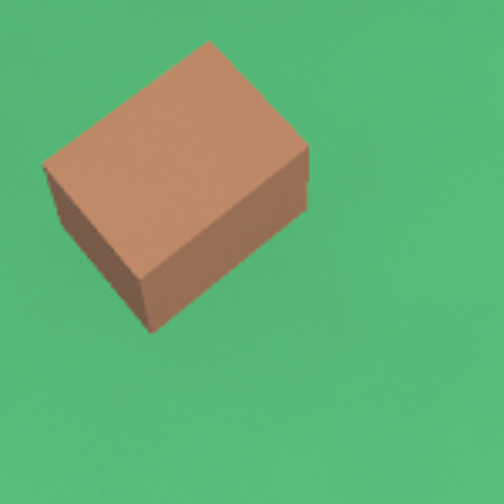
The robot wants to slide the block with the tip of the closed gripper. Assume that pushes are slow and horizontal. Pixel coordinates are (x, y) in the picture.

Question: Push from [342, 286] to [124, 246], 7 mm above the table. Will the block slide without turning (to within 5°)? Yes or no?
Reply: No
